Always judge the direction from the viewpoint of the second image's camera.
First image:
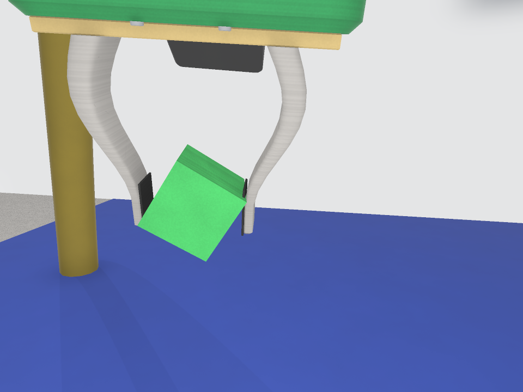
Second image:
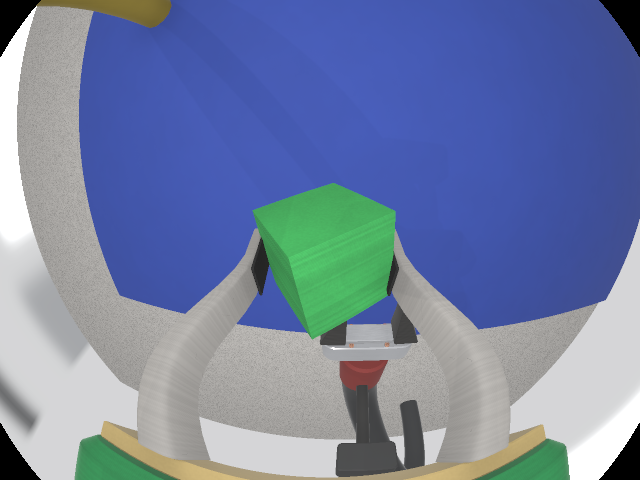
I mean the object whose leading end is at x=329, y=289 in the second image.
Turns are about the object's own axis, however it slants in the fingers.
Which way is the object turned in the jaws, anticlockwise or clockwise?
Anticlockwise

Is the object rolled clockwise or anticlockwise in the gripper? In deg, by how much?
31° anticlockwise

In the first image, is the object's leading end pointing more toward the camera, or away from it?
Toward
